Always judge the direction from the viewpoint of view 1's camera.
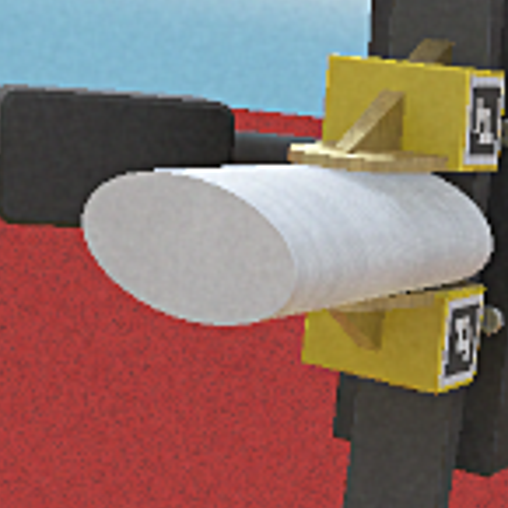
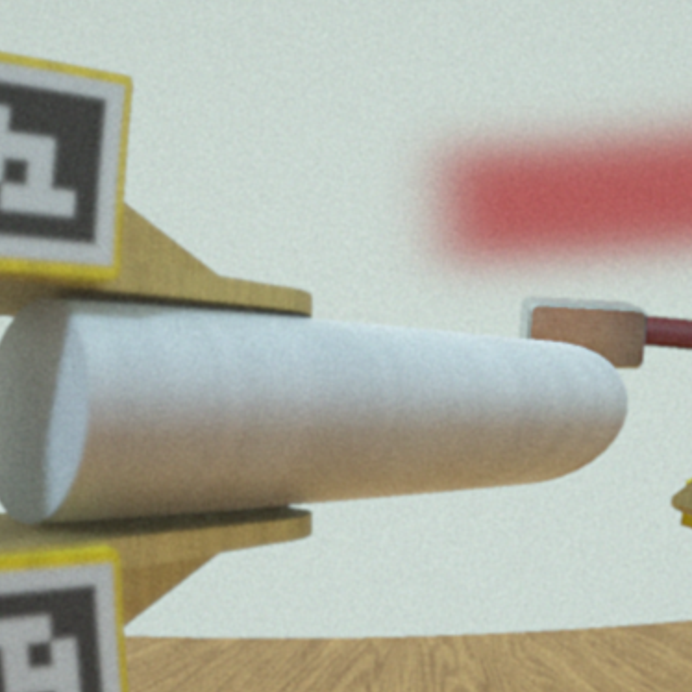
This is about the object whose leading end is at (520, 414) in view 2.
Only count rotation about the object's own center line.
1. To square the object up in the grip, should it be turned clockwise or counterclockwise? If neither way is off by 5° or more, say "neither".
counterclockwise

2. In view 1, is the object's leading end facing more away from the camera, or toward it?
toward

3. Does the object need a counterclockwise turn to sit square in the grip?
yes
